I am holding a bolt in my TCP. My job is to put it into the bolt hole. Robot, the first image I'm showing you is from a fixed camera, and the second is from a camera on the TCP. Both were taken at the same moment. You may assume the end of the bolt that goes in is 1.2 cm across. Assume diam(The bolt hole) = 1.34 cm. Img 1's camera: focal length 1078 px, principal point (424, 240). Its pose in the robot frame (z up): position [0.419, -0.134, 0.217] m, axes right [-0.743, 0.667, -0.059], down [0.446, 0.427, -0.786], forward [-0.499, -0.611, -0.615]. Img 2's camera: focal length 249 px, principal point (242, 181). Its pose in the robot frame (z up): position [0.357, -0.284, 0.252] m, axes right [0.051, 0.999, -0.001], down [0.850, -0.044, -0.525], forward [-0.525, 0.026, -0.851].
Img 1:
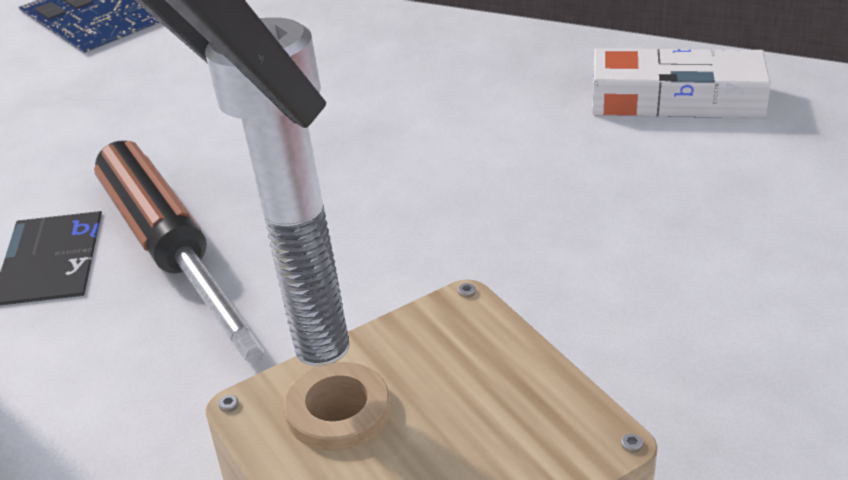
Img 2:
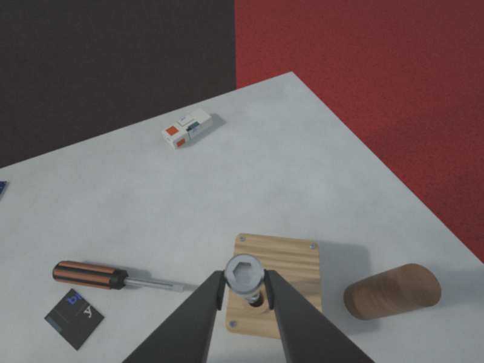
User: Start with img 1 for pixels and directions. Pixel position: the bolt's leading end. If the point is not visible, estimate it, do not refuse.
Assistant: (322, 349)
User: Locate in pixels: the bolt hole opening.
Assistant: (336, 397)
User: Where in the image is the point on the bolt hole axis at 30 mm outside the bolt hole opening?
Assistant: (319, 291)
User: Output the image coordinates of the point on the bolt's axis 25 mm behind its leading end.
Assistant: (302, 252)
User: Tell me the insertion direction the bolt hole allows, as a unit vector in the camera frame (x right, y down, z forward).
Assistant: [0.06, 0.79, 0.61]
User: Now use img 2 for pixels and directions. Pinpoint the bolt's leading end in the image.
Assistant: (251, 294)
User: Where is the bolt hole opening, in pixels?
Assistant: (255, 297)
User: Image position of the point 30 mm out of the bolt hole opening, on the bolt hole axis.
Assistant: (258, 291)
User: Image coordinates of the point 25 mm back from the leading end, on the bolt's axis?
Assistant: (249, 288)
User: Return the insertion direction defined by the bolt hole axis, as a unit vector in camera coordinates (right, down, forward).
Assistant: [0.00, 0.53, 0.85]
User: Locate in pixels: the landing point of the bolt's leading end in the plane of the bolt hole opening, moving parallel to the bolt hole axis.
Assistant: (250, 296)
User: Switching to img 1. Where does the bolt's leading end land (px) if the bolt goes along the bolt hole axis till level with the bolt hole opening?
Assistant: (328, 386)
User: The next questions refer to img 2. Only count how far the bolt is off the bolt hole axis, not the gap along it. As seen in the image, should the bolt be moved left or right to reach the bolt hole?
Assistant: Right
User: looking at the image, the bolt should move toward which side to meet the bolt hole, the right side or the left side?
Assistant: the right side
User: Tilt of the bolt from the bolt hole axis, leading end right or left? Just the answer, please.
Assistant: right
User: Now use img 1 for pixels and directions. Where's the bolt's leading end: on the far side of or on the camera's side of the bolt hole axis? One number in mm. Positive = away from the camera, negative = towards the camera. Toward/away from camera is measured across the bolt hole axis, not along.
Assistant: 3.7
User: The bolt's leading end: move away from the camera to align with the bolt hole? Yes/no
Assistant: no
